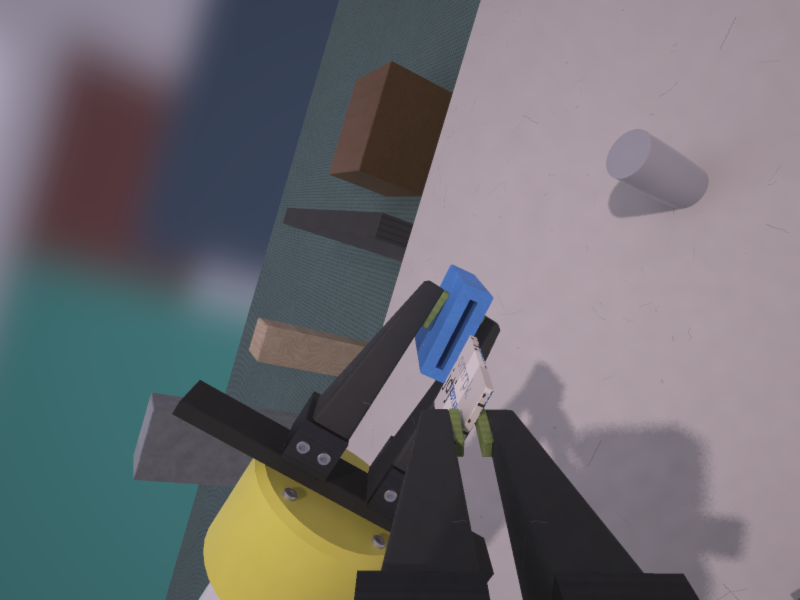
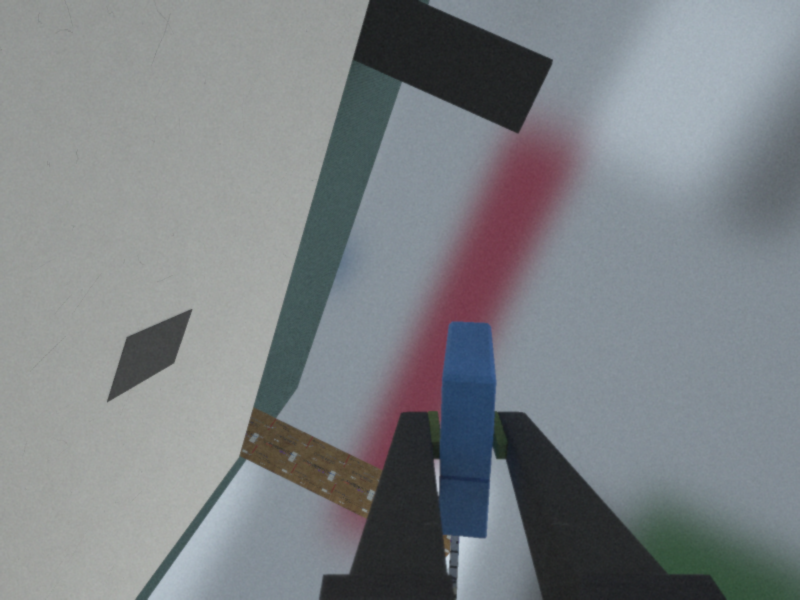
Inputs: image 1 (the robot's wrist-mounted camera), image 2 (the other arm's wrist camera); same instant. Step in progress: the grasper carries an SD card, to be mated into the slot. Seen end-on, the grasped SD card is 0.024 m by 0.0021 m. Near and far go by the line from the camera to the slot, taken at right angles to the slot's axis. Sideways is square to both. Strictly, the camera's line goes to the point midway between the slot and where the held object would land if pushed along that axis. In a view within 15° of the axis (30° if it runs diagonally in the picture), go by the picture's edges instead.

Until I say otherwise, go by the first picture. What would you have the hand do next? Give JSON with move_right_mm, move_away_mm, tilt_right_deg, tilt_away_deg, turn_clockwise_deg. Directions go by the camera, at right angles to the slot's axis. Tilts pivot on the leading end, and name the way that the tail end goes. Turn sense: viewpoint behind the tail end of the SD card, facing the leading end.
{"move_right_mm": 4.1, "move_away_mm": -6.0, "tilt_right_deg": 3, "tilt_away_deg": -4, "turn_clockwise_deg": 0}

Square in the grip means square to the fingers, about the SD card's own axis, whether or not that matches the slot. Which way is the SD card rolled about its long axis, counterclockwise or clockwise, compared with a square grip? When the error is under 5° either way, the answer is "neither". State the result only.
clockwise
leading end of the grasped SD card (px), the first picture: [454, 370]
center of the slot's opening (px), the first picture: [456, 335]
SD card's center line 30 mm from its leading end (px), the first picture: [465, 425]
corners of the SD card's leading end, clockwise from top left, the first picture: [470, 334], [476, 337], [440, 403], [434, 401]
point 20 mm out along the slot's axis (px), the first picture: [465, 357]
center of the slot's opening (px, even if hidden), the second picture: [463, 488]
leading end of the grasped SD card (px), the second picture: [454, 548]
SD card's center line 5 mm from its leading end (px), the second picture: [453, 567]
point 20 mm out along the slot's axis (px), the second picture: [460, 555]
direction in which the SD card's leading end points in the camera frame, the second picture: [0.02, -0.98, -0.21]
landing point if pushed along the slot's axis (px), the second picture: [456, 507]
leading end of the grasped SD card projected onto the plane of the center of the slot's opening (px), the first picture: [450, 356]

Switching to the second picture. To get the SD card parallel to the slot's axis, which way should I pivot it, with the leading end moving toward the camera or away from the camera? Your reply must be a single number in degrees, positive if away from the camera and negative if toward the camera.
-5.4
